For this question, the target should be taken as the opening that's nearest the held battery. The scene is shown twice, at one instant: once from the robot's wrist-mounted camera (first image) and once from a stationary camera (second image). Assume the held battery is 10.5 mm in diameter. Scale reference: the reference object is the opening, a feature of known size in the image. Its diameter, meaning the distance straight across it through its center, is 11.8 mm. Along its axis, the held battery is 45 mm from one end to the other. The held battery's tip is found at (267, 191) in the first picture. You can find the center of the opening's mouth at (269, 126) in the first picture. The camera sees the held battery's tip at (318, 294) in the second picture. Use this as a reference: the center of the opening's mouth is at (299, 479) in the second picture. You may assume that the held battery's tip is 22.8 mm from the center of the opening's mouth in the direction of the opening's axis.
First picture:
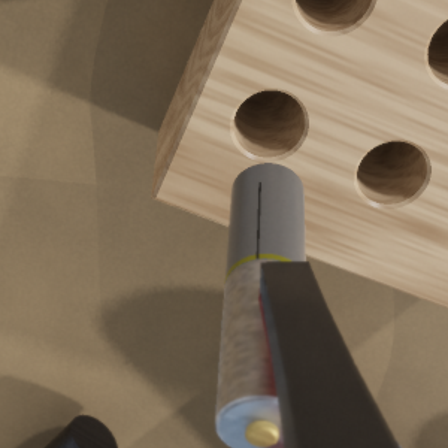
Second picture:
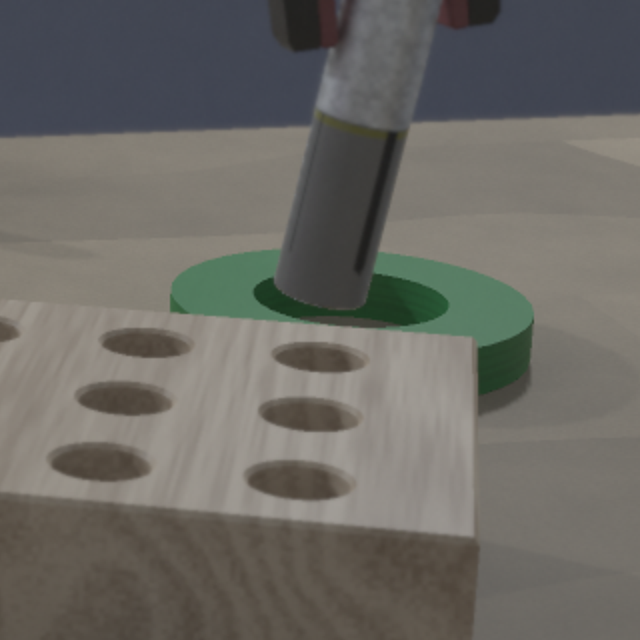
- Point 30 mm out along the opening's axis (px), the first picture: (280, 213)
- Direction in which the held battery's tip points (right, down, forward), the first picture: [0.09, -0.70, 0.70]
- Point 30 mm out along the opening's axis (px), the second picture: (315, 229)
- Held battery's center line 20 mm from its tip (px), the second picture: (360, 125)
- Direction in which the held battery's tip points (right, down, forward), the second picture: [-0.19, 0.94, 0.28]
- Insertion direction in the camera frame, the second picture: [-0.02, 0.97, 0.26]
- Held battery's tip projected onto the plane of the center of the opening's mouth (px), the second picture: (306, 484)
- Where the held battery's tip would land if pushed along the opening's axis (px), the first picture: (260, 127)

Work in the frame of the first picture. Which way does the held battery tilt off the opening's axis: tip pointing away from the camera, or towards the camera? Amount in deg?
9° towards

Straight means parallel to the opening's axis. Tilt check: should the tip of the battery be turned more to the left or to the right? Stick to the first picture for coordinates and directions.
left

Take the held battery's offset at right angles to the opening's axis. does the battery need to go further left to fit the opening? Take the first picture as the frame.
no

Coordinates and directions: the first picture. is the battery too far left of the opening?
yes

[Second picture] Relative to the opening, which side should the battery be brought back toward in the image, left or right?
Left

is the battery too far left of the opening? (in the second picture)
no
